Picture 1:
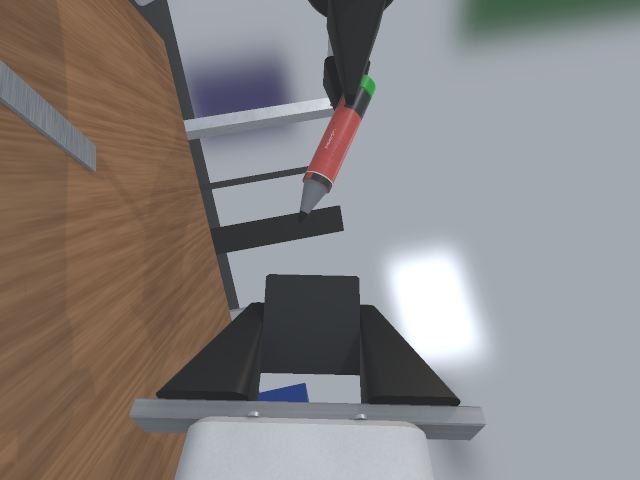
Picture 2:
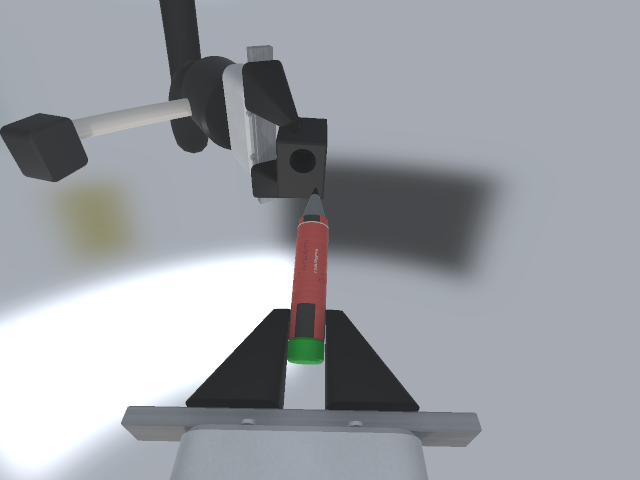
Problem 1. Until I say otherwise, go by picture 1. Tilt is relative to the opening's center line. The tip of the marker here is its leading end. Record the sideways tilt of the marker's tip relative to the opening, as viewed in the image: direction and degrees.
Left, 22°
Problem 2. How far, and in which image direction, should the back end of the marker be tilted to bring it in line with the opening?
22° to the left
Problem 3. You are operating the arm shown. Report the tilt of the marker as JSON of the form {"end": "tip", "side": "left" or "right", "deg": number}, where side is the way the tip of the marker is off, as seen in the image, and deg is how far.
{"end": "tip", "side": "left", "deg": 22}
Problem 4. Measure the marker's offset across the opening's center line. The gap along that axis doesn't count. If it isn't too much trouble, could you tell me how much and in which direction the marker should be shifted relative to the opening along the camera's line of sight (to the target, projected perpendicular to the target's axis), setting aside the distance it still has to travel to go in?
8 mm toward the camera
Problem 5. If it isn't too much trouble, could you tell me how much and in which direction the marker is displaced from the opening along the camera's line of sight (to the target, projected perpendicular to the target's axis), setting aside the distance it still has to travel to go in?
8 mm away from the camera
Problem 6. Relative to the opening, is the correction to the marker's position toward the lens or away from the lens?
Toward the lens
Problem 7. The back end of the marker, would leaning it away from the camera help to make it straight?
Yes
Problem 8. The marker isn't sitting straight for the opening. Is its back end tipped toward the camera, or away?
Toward
